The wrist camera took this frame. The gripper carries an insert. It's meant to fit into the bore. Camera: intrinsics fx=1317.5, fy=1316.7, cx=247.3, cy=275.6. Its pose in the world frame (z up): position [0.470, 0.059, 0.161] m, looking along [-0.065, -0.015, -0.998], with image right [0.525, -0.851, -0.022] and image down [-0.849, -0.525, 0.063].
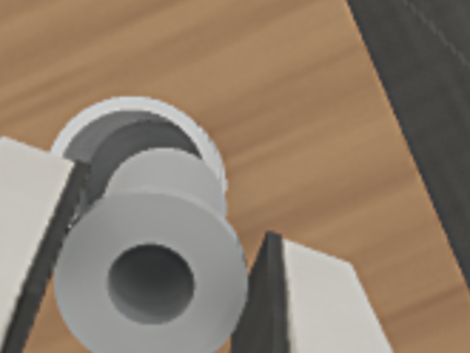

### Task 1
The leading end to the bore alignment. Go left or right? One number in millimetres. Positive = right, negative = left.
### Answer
-3.7
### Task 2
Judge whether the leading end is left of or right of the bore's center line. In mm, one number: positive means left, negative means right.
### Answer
-3.7
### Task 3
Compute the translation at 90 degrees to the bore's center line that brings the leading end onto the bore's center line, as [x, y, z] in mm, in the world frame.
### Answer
[-0.1, 4.3, 0.0]
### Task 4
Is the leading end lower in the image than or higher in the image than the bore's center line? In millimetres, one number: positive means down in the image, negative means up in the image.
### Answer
2.2
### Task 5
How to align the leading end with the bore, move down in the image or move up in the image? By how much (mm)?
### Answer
up, 2.2 mm
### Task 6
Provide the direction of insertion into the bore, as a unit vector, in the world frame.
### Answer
[0.00, 0.00, -1.00]
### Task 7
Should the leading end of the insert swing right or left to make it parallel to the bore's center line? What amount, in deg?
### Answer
right, 1.2°
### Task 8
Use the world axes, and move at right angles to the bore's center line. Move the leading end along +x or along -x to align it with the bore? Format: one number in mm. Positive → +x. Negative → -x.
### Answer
-0.1
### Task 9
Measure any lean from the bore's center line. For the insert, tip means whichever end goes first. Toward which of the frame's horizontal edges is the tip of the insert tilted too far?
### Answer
Toward the top edge
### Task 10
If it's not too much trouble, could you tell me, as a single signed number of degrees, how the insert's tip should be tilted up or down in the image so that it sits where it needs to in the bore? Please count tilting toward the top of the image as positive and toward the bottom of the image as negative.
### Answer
-17.8°
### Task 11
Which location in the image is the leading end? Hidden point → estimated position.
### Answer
(165, 206)
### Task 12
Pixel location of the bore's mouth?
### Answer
(132, 185)
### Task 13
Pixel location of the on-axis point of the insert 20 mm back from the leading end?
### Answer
(151, 279)
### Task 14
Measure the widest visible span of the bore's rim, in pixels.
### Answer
152 px
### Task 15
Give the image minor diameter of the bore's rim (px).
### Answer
150 px
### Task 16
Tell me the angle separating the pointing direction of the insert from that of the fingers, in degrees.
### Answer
0.0°
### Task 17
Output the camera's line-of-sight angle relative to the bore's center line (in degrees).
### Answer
6.3°
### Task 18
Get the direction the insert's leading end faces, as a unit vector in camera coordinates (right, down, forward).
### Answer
[0.00, -0.37, 0.93]
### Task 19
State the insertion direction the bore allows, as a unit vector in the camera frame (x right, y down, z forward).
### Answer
[0.02, -0.06, 1.00]
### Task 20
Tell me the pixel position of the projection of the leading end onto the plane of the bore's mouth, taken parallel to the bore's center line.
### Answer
(167, 206)
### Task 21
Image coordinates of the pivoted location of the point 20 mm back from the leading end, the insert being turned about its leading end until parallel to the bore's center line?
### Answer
(145, 209)
